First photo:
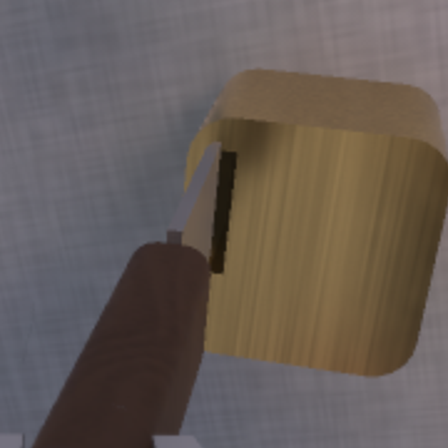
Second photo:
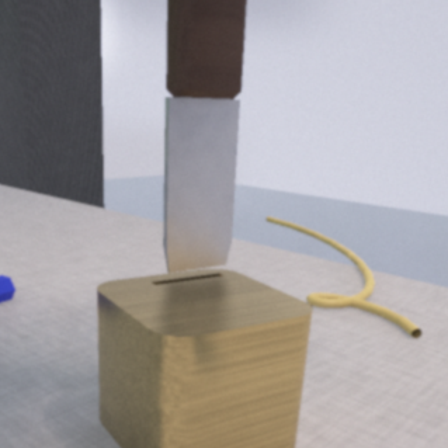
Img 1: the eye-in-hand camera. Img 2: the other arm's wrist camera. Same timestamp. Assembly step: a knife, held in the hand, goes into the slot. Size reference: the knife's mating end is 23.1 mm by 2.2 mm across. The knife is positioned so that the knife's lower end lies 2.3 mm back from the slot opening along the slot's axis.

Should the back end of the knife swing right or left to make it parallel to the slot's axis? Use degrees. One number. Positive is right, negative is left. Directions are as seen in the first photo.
0

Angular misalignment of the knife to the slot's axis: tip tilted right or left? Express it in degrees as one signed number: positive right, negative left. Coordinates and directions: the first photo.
0

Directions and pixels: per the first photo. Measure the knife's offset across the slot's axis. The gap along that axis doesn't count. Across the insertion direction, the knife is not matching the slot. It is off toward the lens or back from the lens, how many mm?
Toward the lens, 3.5 mm.

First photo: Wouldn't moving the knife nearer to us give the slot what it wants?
No

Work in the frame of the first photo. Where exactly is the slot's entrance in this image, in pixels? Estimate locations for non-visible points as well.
[221, 214]

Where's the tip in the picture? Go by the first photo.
[213, 195]

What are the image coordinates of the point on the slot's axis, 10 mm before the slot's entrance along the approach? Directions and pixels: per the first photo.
[214, 232]

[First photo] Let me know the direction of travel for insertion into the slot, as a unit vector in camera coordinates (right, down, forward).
[0.23, -0.46, 0.86]

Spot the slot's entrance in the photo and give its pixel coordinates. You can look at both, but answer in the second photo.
[188, 278]

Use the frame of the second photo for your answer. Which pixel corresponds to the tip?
[197, 268]

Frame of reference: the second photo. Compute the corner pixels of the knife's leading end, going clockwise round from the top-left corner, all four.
[167, 272], [224, 264], [226, 264], [169, 273]

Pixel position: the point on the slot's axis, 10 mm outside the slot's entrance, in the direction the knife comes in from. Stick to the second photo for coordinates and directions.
[190, 246]

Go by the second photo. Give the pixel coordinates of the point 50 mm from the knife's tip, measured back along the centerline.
[204, 92]

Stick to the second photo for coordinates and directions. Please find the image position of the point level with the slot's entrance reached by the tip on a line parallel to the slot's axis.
[197, 275]

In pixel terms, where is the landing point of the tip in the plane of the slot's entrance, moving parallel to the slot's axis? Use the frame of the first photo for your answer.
[214, 191]
